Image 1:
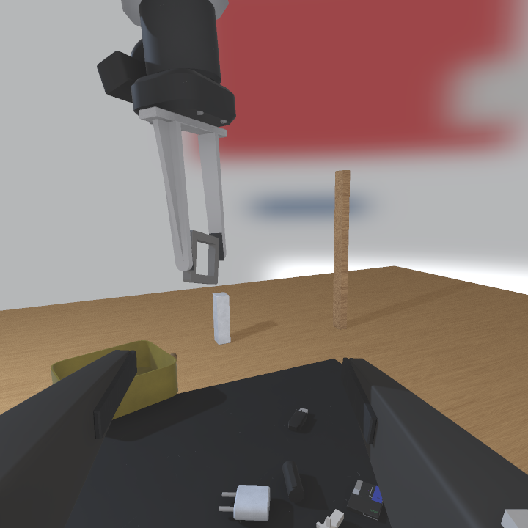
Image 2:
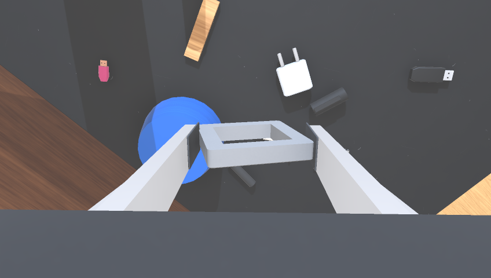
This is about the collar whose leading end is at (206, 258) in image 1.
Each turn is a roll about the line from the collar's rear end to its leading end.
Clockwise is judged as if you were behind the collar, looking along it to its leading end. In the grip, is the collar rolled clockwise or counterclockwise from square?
counterclockwise
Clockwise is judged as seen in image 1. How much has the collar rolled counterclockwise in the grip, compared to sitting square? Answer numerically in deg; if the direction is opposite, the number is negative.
-15
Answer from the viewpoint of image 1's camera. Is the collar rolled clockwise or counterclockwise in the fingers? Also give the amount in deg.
clockwise, 15°
